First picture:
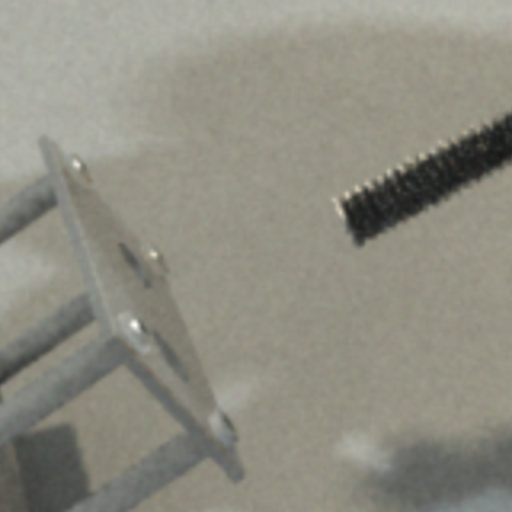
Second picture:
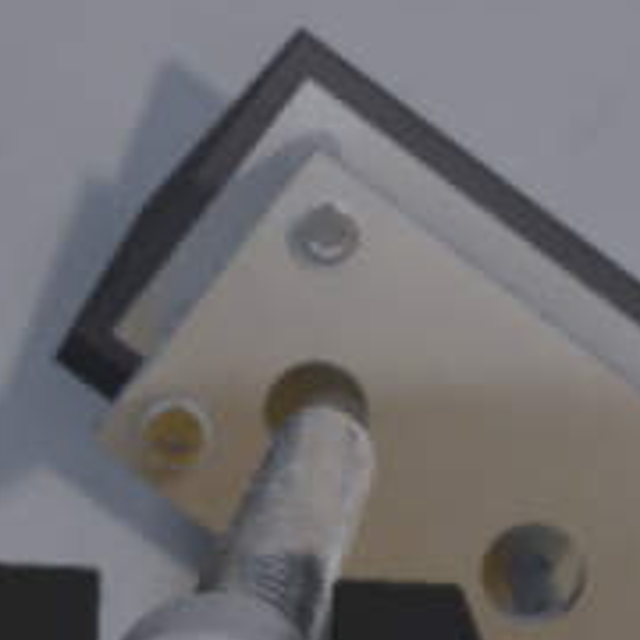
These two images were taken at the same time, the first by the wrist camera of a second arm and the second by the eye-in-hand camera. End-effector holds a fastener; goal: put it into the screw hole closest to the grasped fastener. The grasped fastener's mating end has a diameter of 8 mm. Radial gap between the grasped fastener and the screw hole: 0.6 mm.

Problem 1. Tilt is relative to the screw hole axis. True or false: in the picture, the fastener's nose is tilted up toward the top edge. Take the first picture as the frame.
True
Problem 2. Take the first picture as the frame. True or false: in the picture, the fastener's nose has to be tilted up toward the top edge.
False
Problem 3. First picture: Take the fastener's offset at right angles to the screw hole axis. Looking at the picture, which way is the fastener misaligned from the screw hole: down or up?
Up
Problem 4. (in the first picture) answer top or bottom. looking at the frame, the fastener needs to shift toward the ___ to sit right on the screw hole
bottom
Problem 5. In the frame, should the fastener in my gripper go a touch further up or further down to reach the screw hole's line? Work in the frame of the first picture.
down
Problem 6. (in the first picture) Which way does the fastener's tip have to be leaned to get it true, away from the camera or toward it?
Toward
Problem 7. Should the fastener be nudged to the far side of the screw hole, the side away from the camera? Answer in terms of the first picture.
Yes
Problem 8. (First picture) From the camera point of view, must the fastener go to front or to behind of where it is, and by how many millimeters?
To behind, 6 mm
